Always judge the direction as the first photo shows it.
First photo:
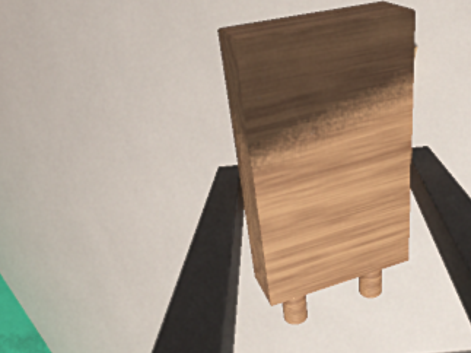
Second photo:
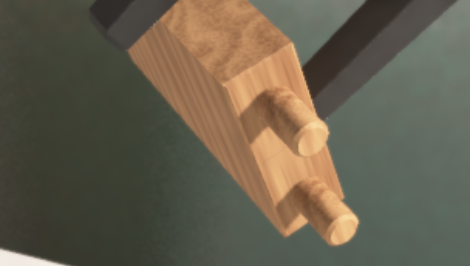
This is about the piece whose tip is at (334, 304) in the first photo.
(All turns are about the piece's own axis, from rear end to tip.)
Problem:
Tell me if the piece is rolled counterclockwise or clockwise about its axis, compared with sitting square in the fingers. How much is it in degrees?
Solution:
20° counterclockwise
